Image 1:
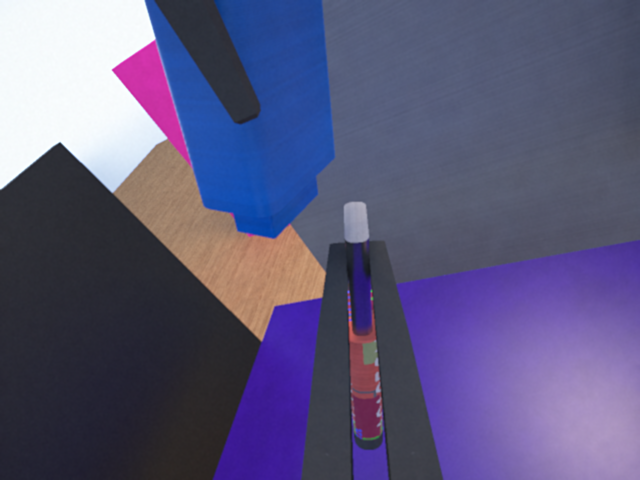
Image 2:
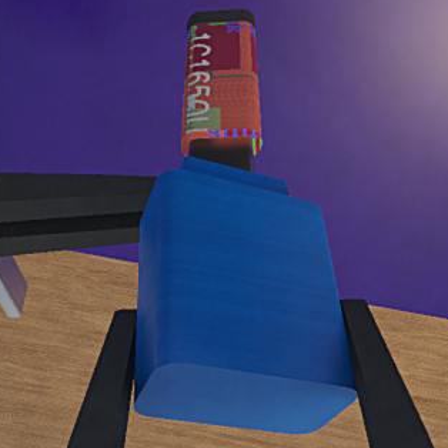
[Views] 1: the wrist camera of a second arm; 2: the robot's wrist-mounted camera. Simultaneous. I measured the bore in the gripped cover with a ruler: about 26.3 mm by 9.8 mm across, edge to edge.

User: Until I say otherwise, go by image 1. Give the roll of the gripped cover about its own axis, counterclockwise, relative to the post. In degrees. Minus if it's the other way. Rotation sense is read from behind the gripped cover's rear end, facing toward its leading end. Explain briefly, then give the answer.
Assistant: Across its leading end, its midline runs from [261, 208] to [299, 215]
Matched to the post, that would run from [258, 213] to [301, 210]
So it's rolled about 24° clockwise
=> -24
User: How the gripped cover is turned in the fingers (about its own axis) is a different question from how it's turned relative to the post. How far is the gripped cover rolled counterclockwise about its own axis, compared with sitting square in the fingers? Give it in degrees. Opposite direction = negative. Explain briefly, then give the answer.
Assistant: Across its leading end, its midline runs from [261, 208] to [299, 215]
Square in the fingers, that would run from [258, 213] to [301, 210]
So it's rolled about 24° clockwise
=> -24
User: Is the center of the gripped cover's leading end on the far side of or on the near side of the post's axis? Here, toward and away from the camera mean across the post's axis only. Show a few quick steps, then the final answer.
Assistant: Image 1: leading end at [280, 211], post at [355, 220]
Image 2: leading end at [227, 186], post at [221, 236]
Let g be the gap along the axis, d the offset away from image 1's camera, and s the offset to the right in image 1
s ≈ -25.9 mm
In image 1 it looks 4.9 mm out along the axis: 0.82 g + 0.56 d + 0.06 s = 4.9
In image 2 it looks 2.0 mm across the axis (right is positive): 0.99 d + 0.15 s = 2.0
Solving: g = 3.8 mm, d = 5.9 mm
=> Far side
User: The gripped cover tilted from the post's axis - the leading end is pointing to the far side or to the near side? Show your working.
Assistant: If it were straight, the gripped cover would be seen about 58° from end-on
It's seen about 61° from end-on
Its rear end leans 61 - 58 = 3° to the far side, so its leading end points to the near side
=> Near side
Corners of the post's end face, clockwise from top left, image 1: [343, 202], [365, 201], [369, 241], [344, 243]
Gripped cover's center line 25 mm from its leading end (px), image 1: [268, 144]
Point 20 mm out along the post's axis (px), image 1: [352, 169]
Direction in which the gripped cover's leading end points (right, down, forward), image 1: [0.10, 0.82, 0.56]
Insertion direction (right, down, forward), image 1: [0.10, 0.80, 0.60]
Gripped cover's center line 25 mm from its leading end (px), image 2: [232, 250]
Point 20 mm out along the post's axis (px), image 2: [221, 283]
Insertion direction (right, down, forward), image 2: [0.02, -0.83, 0.56]
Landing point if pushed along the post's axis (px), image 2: [227, 178]
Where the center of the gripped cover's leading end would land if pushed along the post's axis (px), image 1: [281, 220]
